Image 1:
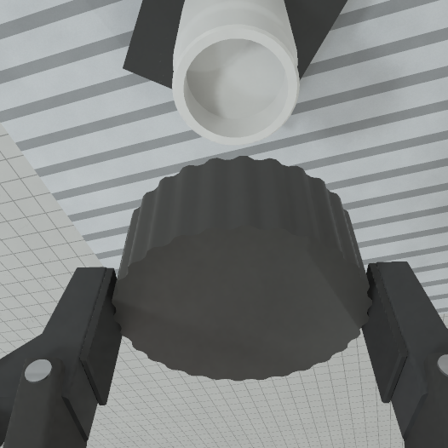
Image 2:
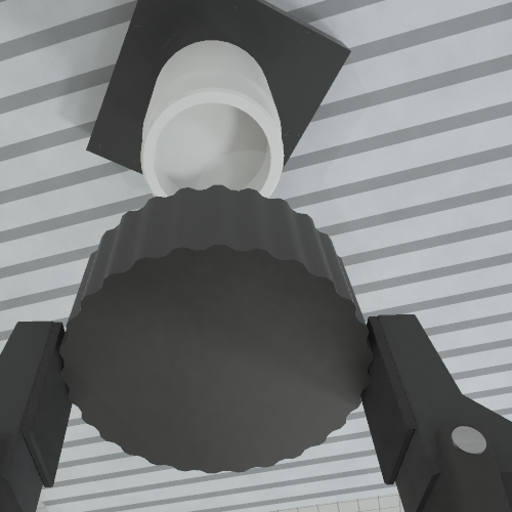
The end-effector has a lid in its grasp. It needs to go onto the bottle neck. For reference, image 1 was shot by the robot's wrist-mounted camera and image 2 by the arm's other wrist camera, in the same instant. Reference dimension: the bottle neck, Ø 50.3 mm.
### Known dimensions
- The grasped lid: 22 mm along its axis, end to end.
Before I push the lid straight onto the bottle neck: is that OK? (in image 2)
Yes. It's lined up and straight, so push it straight on.
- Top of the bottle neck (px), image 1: (235, 92)
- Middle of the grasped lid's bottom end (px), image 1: (239, 249)
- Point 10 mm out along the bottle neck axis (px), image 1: (236, 104)
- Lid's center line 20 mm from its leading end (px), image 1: (241, 311)
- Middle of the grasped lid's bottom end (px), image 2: (214, 307)
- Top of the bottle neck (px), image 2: (212, 162)
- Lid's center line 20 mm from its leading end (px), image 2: (214, 370)
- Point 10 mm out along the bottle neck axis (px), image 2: (212, 173)
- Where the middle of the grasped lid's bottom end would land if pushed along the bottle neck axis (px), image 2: (212, 161)
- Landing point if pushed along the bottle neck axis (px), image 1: (235, 93)
